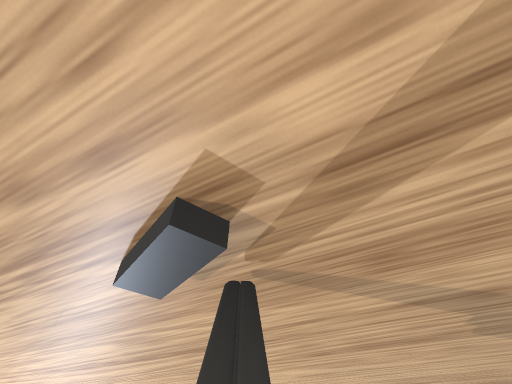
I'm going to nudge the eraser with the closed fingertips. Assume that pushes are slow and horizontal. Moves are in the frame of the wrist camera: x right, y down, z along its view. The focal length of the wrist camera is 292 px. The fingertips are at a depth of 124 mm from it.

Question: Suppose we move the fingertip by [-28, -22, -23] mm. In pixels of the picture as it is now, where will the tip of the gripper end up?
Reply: [156, 240]

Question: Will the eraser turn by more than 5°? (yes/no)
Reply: yes
